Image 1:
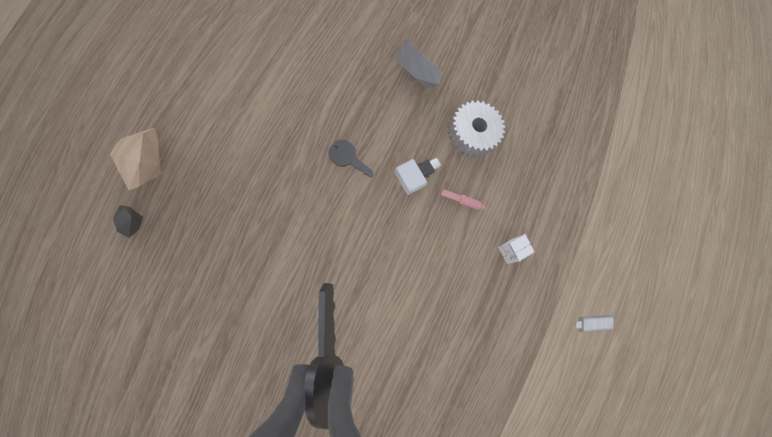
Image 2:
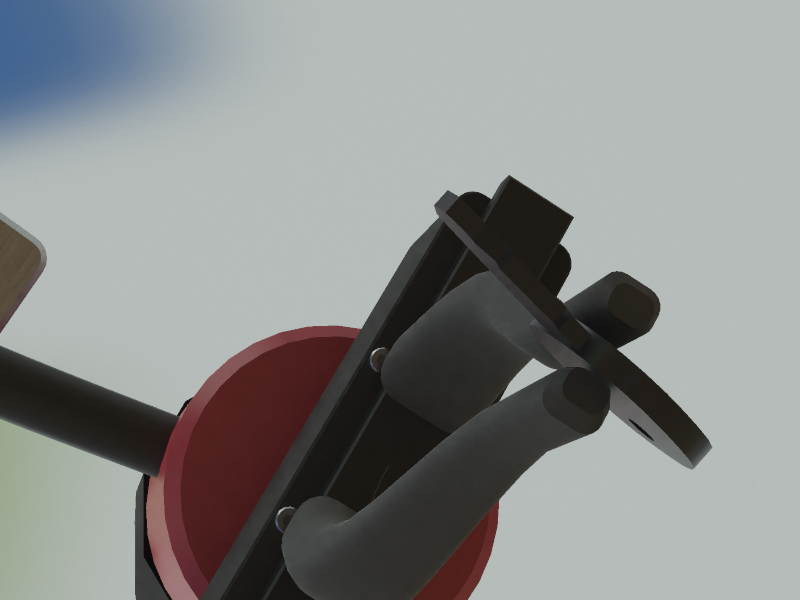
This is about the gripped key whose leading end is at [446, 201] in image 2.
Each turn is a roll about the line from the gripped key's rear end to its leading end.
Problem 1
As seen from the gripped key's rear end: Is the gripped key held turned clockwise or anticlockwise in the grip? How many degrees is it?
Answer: 20 deg anticlockwise
